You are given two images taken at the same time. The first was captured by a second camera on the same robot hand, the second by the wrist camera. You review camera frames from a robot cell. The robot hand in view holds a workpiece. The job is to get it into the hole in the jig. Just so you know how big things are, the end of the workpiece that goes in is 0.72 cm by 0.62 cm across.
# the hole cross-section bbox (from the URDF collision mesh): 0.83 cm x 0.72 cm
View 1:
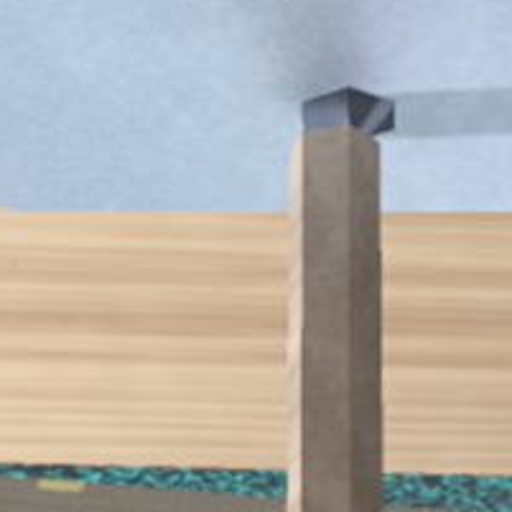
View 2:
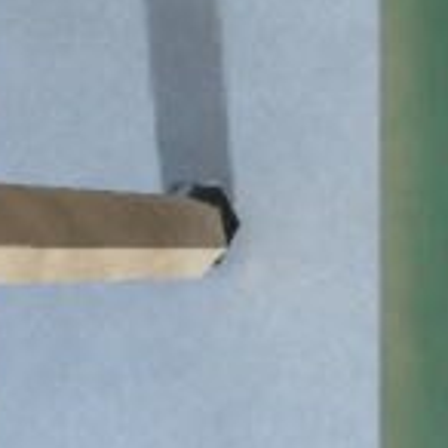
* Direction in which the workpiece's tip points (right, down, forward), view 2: [0.54, 0.00, 0.84]
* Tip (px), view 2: [189, 236]
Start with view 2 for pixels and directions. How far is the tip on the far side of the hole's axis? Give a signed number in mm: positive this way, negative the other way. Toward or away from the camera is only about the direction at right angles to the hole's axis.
-0.6
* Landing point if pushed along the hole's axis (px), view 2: [200, 236]
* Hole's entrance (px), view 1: [348, 116]
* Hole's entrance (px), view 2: [195, 224]
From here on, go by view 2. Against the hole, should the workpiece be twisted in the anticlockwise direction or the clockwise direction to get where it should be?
anticlockwise
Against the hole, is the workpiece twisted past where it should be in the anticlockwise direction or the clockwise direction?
clockwise
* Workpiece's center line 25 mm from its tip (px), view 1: [334, 458]
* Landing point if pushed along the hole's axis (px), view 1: [334, 119]
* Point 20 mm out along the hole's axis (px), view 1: [349, 360]
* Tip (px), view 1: [334, 147]
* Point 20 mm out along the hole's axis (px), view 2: [90, 220]
